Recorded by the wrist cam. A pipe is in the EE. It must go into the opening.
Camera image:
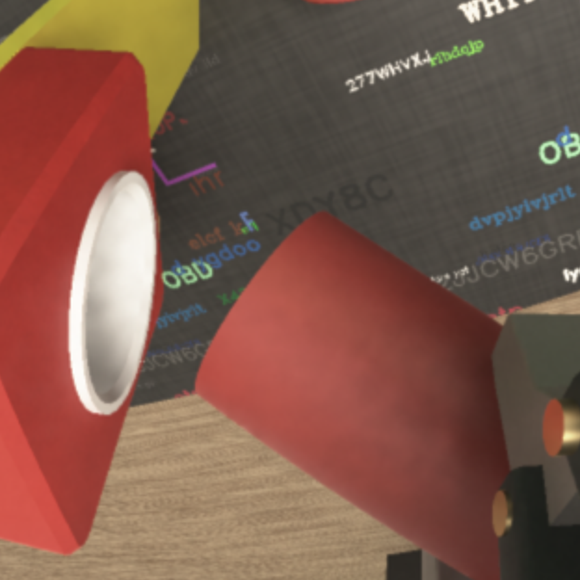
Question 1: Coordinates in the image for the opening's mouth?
[124, 293]
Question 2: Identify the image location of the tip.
[265, 305]
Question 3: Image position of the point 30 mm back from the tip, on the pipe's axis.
[443, 424]
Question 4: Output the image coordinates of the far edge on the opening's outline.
[148, 296]
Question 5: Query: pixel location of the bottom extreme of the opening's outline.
[113, 394]
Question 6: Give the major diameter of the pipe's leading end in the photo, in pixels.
222 px
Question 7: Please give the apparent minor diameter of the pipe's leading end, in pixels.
45 px
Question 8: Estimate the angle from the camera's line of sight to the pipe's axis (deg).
79 degrees
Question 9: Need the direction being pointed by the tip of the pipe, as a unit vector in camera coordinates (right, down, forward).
[-0.81, -0.52, 0.26]
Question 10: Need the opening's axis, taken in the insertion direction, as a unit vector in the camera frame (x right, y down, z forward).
[-0.99, -0.10, 0.04]
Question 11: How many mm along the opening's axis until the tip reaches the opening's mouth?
22.6 mm
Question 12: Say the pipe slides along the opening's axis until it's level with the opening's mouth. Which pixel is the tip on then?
[112, 286]
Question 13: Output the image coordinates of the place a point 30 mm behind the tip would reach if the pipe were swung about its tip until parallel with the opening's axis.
[474, 324]
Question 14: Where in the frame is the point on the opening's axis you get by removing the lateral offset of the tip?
[267, 311]
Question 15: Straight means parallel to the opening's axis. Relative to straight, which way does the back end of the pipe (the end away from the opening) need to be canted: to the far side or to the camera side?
Far side
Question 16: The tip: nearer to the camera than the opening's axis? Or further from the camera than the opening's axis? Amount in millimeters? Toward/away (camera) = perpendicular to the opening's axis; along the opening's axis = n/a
nearer, 6.5 mm
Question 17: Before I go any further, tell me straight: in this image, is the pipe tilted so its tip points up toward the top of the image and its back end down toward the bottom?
Yes
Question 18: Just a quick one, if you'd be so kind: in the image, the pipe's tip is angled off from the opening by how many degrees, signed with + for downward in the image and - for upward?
-28°
